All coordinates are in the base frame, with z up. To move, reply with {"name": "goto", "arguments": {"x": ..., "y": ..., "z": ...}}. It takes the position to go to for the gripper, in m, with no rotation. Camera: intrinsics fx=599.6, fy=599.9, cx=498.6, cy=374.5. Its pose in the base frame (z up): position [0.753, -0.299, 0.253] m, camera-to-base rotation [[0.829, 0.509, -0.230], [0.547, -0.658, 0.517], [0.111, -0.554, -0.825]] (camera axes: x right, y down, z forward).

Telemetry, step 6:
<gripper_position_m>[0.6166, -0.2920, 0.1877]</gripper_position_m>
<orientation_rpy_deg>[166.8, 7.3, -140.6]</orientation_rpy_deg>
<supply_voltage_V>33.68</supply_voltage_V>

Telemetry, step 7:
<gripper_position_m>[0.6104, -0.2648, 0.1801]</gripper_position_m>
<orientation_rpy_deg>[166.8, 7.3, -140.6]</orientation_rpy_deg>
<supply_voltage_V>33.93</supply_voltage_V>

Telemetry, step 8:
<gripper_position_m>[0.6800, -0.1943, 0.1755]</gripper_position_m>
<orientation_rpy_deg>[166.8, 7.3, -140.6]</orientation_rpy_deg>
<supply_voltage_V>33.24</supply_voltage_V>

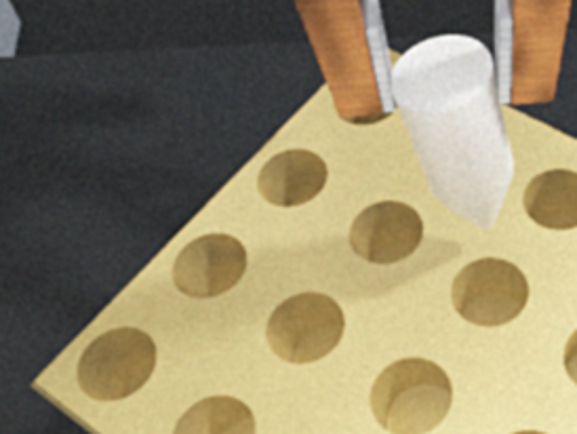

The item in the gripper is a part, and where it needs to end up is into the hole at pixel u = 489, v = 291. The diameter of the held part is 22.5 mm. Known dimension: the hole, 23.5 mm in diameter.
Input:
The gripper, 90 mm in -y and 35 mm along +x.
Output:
{"name": "goto", "arguments": {"x": 0.7150, "y": -0.2843, "z": 0.1755}}
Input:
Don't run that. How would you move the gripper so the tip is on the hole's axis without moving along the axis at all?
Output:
{"name": "goto", "arguments": {"x": 0.6904, "y": -0.2075, "z": 0.1718}}
